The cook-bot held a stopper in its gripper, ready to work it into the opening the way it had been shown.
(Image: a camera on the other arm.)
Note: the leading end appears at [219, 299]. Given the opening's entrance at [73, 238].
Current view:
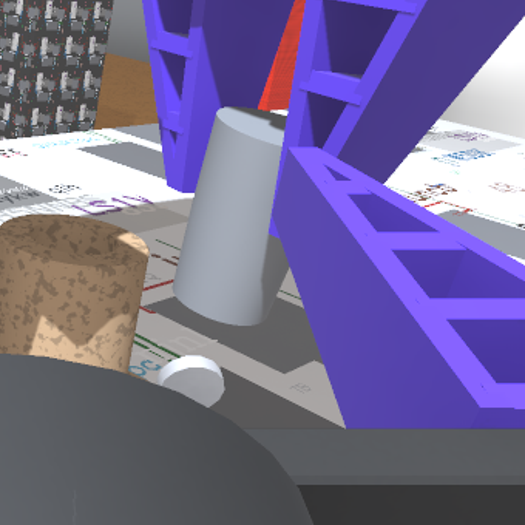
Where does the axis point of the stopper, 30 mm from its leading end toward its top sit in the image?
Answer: [270, 150]

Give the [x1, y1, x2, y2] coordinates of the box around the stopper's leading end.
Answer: [172, 276, 267, 325]

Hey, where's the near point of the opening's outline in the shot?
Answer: [67, 252]

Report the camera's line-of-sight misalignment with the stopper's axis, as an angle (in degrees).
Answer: 65°

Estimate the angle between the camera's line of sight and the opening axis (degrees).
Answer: 71°

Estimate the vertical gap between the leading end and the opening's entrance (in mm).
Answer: 4.2 mm

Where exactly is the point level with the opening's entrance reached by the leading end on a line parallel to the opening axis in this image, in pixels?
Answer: [215, 320]

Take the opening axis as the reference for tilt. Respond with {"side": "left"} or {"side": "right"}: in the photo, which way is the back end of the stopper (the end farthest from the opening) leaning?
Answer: {"side": "right"}

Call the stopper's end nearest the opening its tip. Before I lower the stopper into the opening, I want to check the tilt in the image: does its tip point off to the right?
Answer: No

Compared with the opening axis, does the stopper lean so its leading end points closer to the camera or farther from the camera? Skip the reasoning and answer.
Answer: Farther

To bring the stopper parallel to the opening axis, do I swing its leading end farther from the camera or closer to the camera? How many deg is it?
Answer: Closer, 4°

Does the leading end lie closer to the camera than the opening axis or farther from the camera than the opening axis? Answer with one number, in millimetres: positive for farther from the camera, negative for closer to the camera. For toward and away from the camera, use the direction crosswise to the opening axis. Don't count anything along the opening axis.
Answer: -32.1
